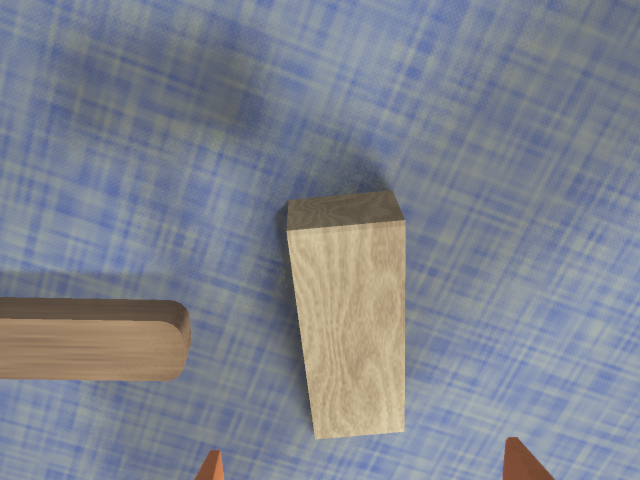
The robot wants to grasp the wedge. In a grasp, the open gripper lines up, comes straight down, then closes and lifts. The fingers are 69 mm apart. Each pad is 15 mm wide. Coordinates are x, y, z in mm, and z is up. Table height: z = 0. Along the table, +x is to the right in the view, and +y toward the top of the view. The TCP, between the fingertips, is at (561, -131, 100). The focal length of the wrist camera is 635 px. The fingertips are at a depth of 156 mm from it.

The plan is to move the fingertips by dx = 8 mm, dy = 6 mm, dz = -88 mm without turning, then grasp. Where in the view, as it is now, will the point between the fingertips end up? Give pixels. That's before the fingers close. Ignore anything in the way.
(365, 282)

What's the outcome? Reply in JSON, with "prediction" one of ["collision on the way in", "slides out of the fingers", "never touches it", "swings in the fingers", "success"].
{"prediction": "success"}

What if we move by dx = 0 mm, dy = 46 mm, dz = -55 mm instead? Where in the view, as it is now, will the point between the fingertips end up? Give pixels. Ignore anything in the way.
(351, 211)

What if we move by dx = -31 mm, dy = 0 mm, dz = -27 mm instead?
(245, 398)

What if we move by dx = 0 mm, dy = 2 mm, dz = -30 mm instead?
(354, 386)

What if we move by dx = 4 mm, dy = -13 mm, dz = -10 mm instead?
(373, 474)

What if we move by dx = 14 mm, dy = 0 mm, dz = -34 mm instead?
(401, 383)

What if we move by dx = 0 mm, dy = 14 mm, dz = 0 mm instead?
(365, 417)
